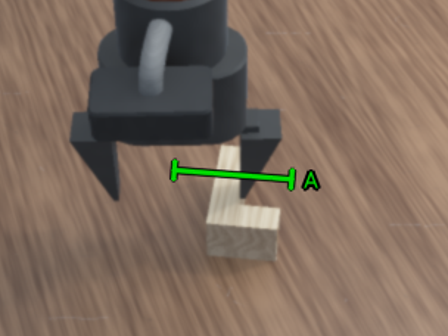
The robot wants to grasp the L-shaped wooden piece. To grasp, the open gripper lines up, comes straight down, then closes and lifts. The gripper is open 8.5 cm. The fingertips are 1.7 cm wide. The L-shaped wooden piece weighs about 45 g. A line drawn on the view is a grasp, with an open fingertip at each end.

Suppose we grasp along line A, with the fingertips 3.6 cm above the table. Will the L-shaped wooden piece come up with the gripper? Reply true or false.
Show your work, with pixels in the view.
Open fingertips: [174, 170] and [291, 179]
Way in: clear.
Between the pads: nothing. They close 0.3 cm short of it.
Answer: false
